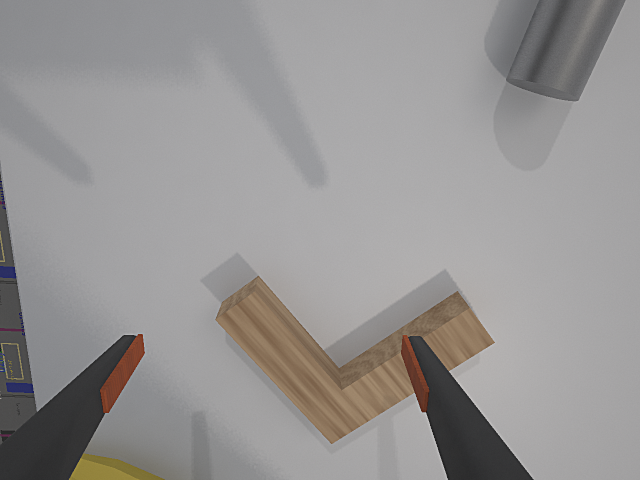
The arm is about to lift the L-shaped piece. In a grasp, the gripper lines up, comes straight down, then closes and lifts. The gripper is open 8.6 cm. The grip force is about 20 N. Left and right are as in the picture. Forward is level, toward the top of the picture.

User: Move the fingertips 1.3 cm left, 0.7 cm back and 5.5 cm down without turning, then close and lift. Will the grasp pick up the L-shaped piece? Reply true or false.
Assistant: false

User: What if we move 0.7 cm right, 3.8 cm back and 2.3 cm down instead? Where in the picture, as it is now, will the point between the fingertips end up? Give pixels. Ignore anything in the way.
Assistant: (296, 395)

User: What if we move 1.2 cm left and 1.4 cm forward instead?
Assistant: (236, 306)

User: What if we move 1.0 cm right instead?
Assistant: (302, 343)

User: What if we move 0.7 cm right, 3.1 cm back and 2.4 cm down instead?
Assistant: (297, 377)

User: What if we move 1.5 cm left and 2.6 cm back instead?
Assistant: (233, 409)

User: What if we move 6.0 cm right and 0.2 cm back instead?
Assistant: (451, 346)
